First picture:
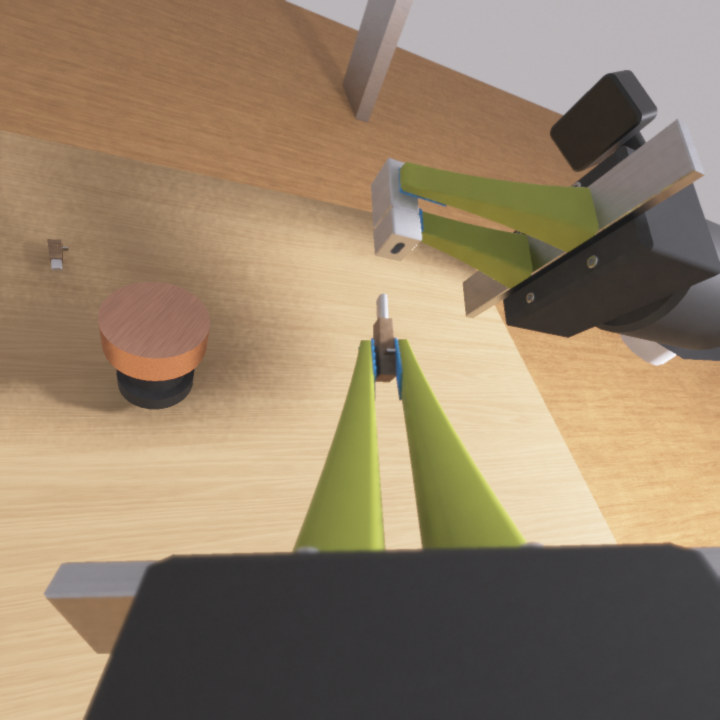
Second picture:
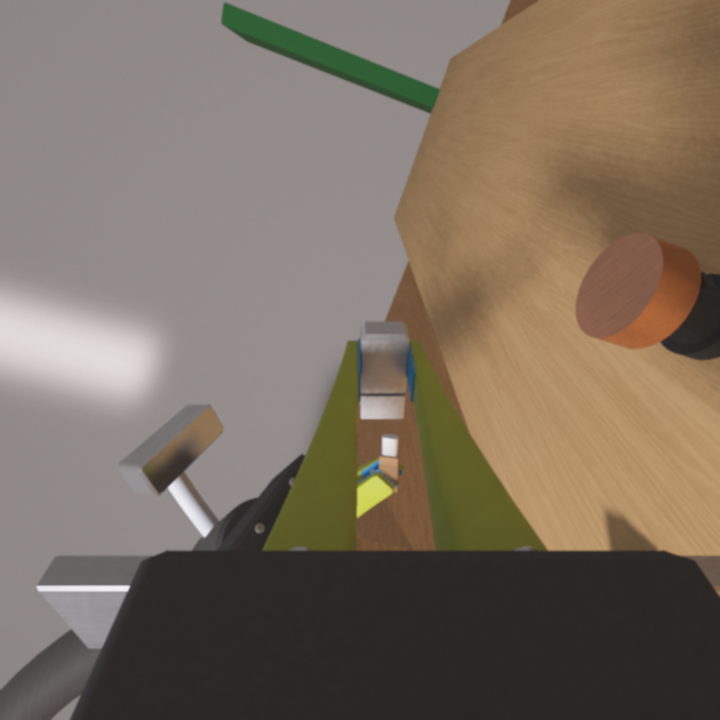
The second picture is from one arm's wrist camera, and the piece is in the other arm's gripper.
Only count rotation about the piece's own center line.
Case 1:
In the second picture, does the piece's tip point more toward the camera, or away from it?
Toward
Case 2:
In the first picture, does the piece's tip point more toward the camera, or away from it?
Away
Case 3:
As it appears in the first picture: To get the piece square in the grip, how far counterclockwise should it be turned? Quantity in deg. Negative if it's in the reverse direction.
14
